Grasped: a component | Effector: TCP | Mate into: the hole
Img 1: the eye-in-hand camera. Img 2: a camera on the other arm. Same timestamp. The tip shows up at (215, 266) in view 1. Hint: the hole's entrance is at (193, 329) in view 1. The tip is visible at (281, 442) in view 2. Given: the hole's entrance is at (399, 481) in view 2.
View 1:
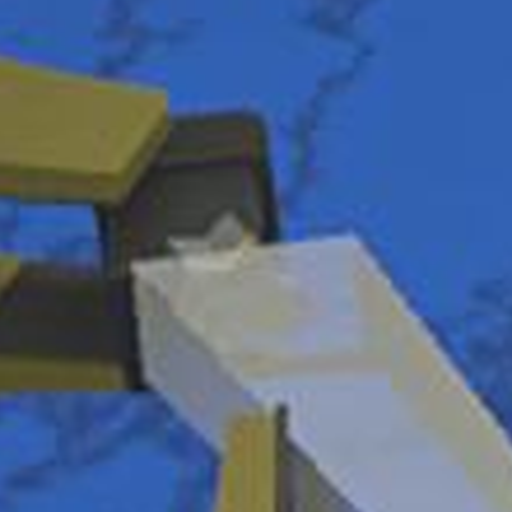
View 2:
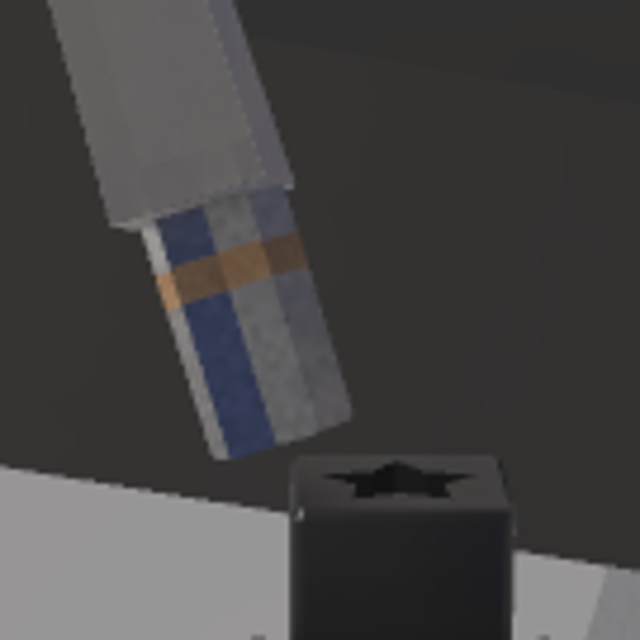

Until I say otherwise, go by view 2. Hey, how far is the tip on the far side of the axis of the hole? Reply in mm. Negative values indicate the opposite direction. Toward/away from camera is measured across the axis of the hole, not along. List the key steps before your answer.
View 2: tip at (281, 442), hole at (399, 481)
View 1: tip at (215, 266), hole at (193, 329)
Let g be the gap along the axis, d the offset away from view 2's camera, and s the offset to the right in view 2
s ≈ -7.1 mm
In view 2 it looks 2.3 mm out along the axis: 0.97 g + 0.26 d + 0.01 s = 2.3
In view 1 it looks 2.0 mm across the axis (right is positive): 1.0 d + 0.08 s = 2.0
Solving: g = 1.8 mm, d = 2.6 mm
Final answer: 2.6

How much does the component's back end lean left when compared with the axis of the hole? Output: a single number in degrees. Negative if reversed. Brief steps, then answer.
Tip at (281, 442)
20 mm back along its center line: (180, 117)
If it were straight, that would be at (280, 102)
The difference has a component of 102.2 px left
At about 17.12 px/mm, that's 102.2 / 17.12 = 6.0 mm
Its back end leans asin(6.0 / 20) = 17° that way, so its tip points right
Final answer: 17

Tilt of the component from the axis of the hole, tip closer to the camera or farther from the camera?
closer

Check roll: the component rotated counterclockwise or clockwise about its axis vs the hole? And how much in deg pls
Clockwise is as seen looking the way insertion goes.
clockwise, 4 deg
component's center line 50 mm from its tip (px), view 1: (357, 431)
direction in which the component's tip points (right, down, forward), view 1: [-0.22, -0.31, 0.92]
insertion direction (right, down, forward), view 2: [0.00, 0.93, 0.37]
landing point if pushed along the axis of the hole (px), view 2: (281, 469)
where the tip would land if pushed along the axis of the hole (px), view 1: (214, 255)
